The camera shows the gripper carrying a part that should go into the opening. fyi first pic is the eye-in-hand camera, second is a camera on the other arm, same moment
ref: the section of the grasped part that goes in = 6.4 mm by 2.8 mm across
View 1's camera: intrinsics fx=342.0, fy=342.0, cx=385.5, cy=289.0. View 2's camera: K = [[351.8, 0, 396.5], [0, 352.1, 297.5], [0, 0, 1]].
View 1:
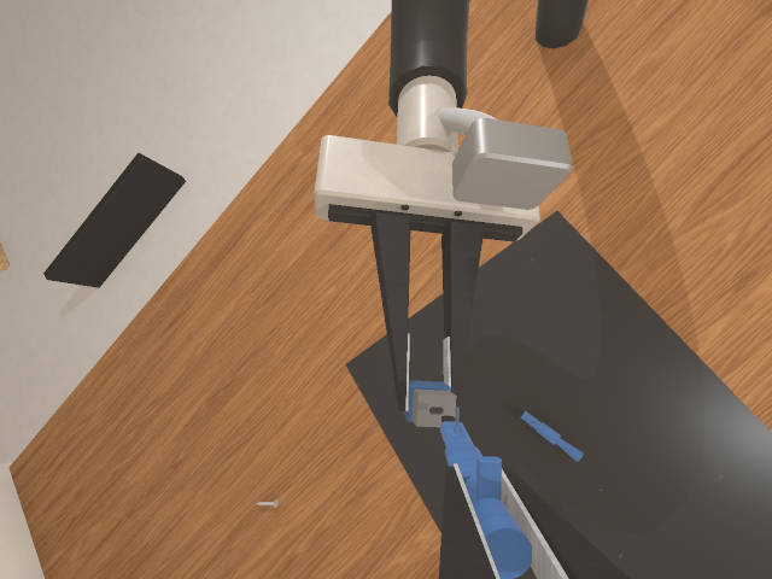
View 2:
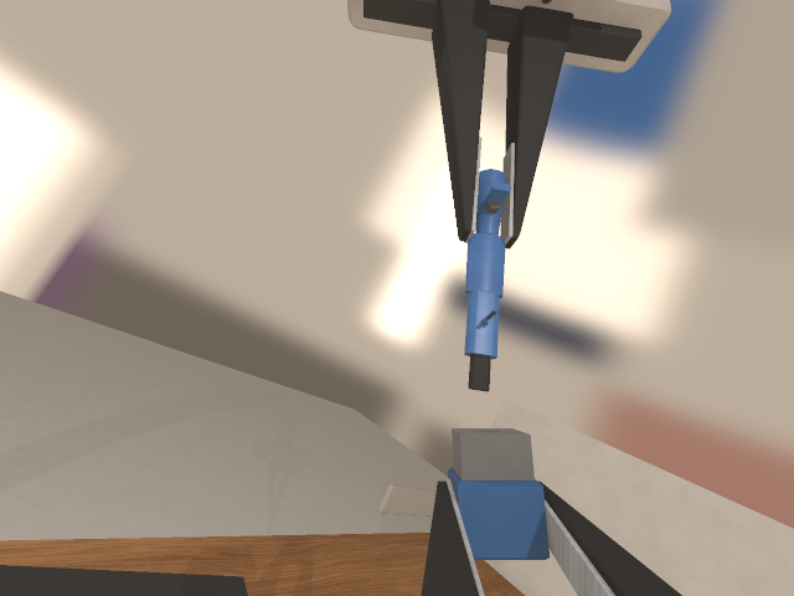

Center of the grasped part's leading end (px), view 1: (447, 418)
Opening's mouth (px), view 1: (436, 410)
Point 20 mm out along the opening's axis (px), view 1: (449, 423)
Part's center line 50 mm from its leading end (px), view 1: (474, 481)
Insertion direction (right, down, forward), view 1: [-0.13, 0.08, 0.99]
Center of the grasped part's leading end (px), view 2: (478, 389)
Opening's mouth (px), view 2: (488, 431)
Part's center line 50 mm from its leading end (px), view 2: (486, 245)
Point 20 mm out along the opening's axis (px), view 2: (483, 362)
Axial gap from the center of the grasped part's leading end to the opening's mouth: 11.8 mm
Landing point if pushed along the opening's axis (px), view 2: (481, 431)
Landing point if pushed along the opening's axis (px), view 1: (440, 411)

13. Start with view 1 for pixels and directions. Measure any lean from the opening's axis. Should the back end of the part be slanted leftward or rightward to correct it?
It should be slanted rightward.

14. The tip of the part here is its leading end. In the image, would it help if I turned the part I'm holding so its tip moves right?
No

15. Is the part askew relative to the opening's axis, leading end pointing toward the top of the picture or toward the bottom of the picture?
Up

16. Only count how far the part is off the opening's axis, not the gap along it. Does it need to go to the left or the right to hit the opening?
left

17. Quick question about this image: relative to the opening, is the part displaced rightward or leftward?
It's displaced rightward.

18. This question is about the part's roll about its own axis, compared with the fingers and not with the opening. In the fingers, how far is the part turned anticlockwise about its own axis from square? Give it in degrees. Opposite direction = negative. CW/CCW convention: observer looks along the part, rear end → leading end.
0

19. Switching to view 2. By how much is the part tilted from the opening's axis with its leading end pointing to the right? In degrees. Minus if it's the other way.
-6

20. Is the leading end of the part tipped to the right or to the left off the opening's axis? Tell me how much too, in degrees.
Left, 6°
